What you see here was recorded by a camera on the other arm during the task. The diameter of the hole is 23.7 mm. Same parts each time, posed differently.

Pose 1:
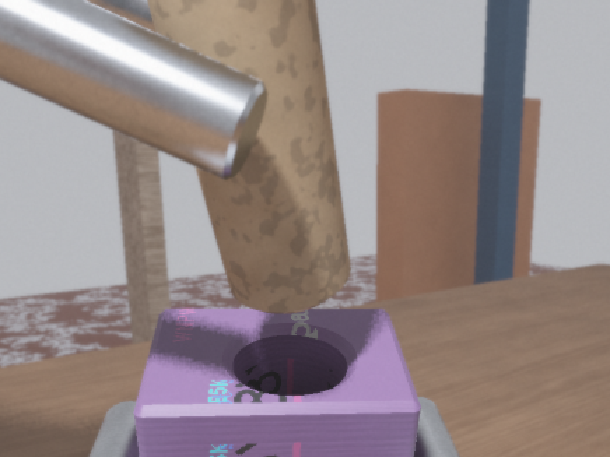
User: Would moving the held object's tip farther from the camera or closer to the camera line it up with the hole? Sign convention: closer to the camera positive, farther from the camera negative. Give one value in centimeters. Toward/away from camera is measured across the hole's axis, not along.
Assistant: +0.01

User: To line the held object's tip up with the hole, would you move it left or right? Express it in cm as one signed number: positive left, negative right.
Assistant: -0.01

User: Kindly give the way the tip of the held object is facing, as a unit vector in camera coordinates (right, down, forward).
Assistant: [0.12, 0.75, 0.65]

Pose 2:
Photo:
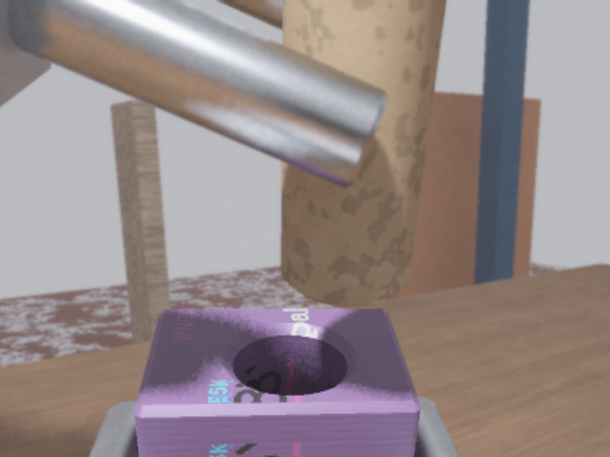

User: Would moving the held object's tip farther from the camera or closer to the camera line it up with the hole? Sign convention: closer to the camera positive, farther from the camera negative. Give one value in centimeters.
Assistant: -0.56

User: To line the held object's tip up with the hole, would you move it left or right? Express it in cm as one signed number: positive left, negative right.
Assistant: +0.98

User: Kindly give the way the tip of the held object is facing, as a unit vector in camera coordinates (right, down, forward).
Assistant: [-0.06, 0.83, 0.56]

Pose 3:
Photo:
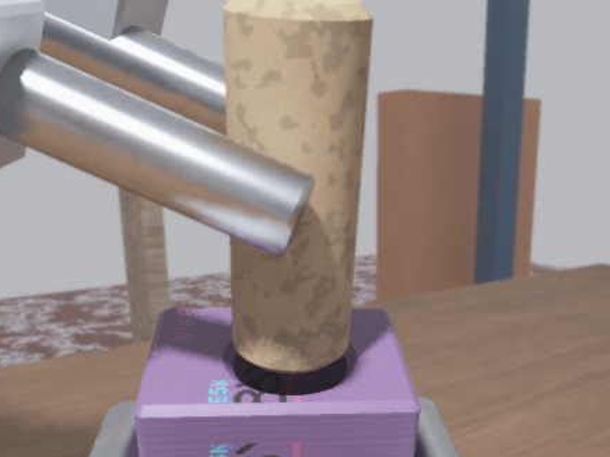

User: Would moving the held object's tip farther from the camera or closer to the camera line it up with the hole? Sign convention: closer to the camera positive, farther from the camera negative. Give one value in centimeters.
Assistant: 0.00

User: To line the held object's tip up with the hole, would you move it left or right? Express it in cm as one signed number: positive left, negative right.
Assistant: 0.00

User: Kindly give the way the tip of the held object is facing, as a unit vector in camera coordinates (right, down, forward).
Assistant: [-0.06, 0.86, 0.51]

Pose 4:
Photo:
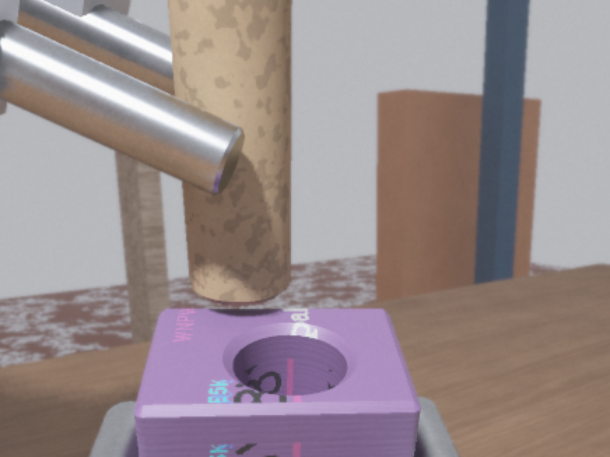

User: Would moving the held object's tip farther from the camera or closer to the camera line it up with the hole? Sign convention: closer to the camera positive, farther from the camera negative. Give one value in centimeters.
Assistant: +2.61

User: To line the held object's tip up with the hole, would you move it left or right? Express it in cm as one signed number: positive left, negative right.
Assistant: -1.08

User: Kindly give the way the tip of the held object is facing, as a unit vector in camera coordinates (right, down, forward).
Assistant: [-0.04, 0.87, 0.49]

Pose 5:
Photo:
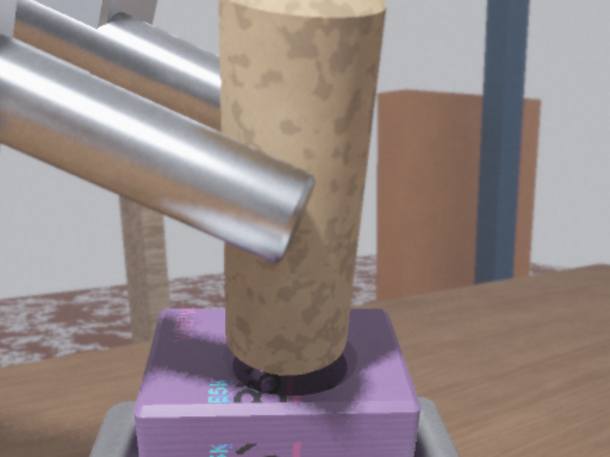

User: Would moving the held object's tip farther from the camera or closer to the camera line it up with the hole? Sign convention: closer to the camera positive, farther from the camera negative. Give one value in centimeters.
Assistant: -0.39

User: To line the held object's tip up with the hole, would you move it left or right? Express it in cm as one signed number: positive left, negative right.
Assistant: -0.09

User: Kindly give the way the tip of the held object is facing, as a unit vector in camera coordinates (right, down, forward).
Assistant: [-0.09, 0.79, 0.61]

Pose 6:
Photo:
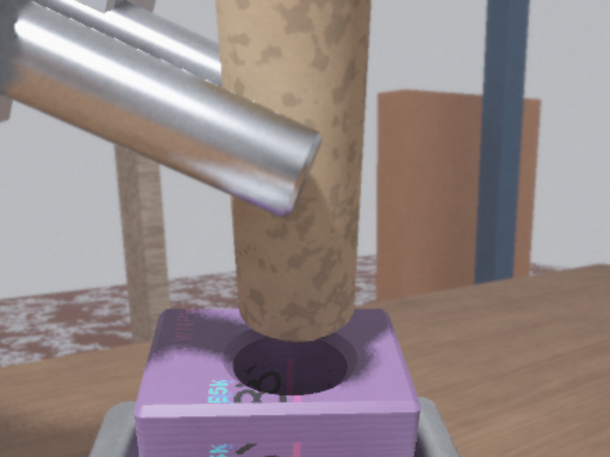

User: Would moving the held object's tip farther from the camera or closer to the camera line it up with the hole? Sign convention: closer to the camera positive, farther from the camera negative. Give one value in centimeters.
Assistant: +0.43

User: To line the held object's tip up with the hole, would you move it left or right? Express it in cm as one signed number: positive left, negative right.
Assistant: +0.11

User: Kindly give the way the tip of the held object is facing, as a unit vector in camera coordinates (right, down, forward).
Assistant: [-0.04, 0.79, 0.61]

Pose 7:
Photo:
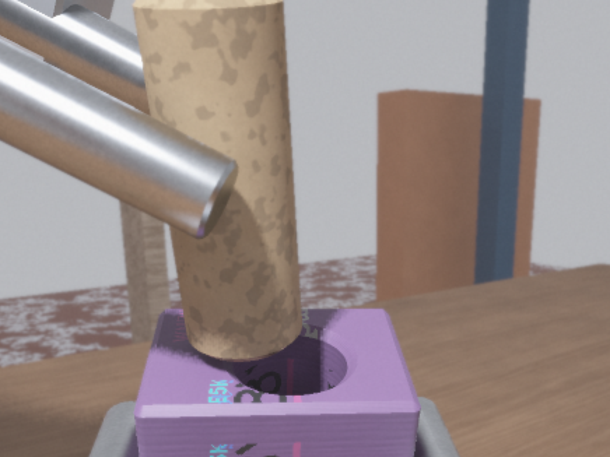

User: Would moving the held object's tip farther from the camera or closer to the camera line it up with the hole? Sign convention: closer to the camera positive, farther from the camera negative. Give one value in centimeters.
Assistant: +0.33

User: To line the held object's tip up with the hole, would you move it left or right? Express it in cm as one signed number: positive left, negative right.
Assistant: -0.91

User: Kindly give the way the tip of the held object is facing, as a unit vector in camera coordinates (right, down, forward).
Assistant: [0.02, 0.85, 0.52]

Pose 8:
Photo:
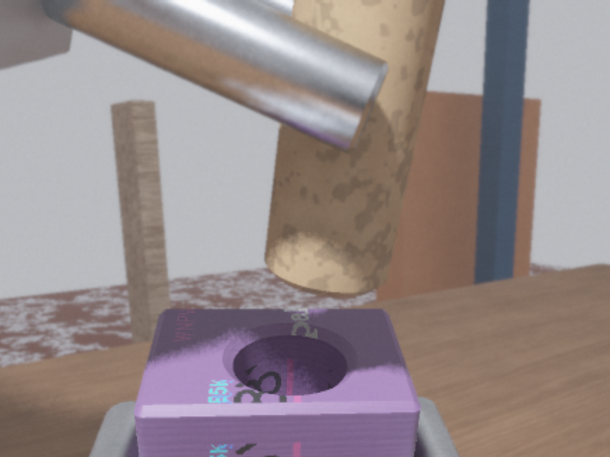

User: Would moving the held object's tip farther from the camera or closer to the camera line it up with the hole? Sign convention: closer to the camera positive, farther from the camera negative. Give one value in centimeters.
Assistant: -0.18

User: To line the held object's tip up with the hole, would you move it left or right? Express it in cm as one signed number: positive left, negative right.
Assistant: +0.61

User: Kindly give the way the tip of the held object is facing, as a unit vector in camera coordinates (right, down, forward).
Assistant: [-0.16, 0.87, 0.46]
